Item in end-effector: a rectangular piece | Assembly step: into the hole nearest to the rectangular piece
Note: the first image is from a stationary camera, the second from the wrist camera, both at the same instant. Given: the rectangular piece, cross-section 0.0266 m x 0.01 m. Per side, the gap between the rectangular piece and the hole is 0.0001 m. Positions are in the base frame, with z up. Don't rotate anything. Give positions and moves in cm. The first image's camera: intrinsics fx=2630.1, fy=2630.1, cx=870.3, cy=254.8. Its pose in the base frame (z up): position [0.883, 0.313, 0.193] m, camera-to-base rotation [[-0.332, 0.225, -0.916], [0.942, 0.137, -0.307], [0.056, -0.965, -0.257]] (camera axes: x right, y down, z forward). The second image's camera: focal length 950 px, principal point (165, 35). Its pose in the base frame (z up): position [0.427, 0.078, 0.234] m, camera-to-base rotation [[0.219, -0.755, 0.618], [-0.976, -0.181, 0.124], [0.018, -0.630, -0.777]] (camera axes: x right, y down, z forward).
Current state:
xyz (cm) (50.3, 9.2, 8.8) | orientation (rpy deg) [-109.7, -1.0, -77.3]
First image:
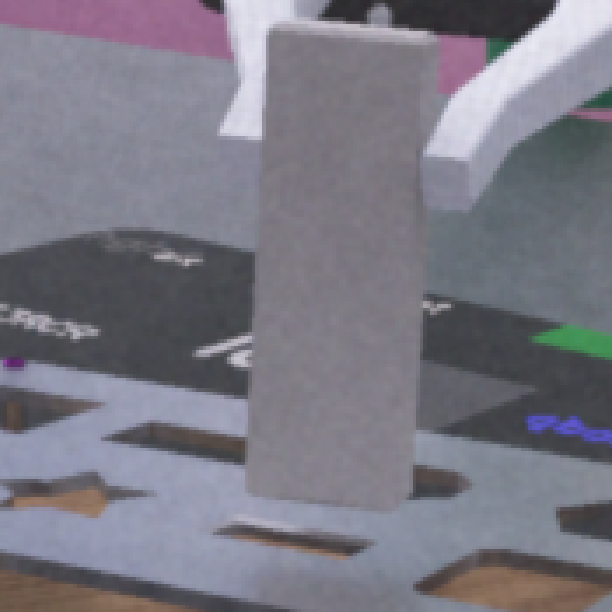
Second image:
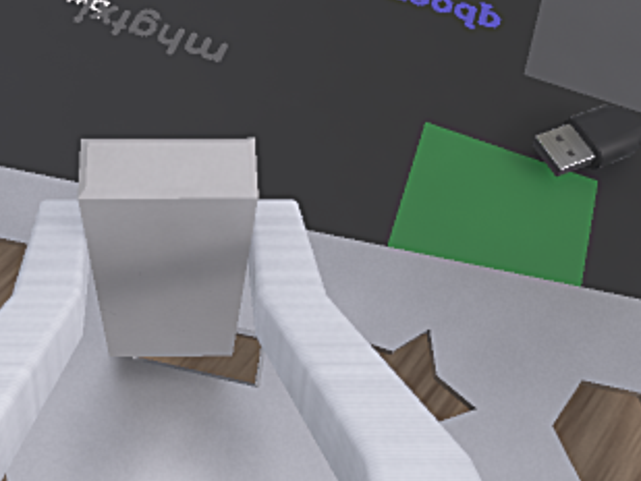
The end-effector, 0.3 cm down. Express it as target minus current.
(0.0, 0.0, -0.3)
